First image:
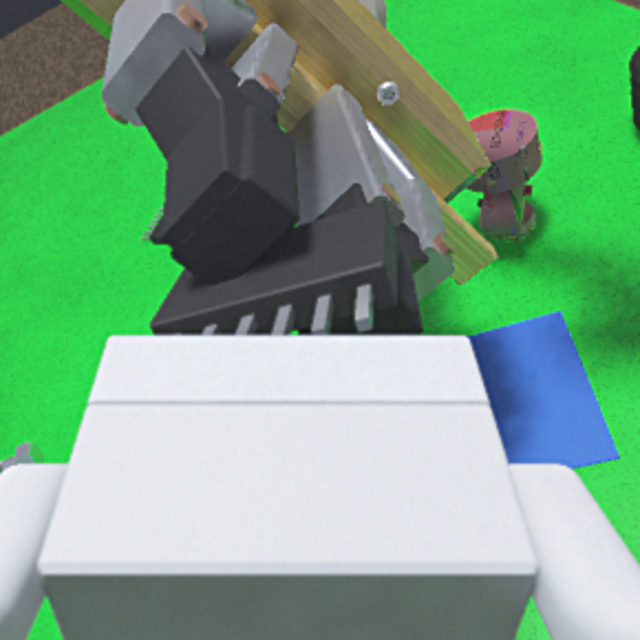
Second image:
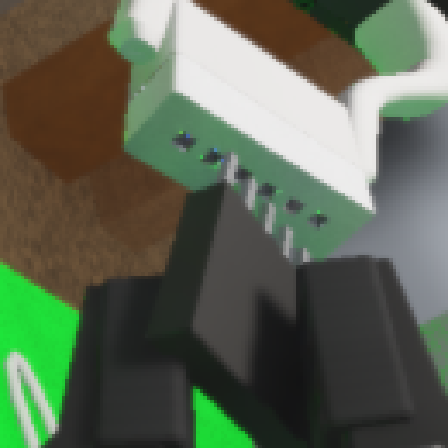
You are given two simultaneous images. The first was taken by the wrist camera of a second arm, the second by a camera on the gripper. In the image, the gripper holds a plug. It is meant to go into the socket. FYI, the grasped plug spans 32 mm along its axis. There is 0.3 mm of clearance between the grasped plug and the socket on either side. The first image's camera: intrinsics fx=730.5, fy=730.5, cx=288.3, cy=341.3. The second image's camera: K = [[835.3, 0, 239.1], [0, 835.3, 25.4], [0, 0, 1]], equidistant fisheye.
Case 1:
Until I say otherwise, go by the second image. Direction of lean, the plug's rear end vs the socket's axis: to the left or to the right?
left
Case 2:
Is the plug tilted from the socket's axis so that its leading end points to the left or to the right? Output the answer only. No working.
right
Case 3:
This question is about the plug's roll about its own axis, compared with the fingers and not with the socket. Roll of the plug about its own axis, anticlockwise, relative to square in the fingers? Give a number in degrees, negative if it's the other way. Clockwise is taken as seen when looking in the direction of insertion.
28
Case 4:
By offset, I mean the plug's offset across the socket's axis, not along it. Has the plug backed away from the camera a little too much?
Yes
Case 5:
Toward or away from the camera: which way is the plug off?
Away from the camera
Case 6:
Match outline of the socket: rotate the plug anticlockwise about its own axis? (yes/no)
yes
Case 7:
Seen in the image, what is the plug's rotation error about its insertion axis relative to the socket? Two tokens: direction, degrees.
clockwise 20
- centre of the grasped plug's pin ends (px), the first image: [257, 351]
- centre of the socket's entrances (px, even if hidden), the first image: [288, 382]
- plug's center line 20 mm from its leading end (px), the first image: [280, 279]
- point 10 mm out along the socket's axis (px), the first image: [288, 327]
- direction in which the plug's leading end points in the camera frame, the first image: [-0.12, 0.48, -0.87]
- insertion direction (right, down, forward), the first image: [0.00, 0.62, -0.78]
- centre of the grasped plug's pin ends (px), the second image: [276, 218]
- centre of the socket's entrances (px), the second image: [254, 183]
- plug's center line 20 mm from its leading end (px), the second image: [258, 328]
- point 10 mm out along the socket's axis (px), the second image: [258, 230]
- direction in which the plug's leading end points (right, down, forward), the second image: [0.15, -0.53, 0.84]
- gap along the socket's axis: 5.2 mm
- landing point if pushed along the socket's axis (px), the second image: [273, 194]
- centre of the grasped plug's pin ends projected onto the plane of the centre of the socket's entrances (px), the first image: [255, 381]
